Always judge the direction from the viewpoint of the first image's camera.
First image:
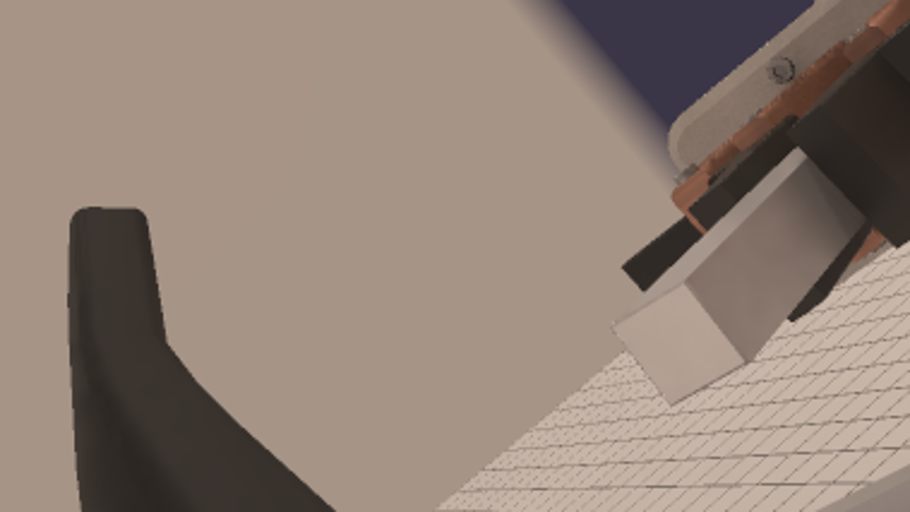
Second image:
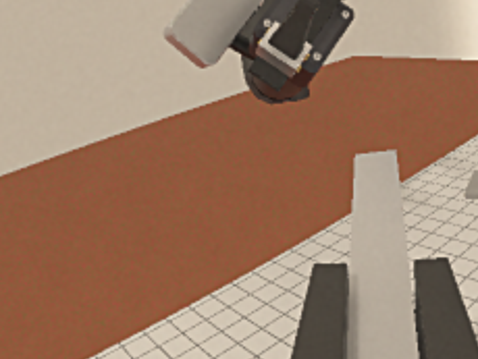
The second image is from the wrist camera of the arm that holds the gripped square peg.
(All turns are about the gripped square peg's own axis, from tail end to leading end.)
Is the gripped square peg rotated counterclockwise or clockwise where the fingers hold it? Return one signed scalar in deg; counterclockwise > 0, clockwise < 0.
-5

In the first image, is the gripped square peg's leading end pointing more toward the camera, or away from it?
toward

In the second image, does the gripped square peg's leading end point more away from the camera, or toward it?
away
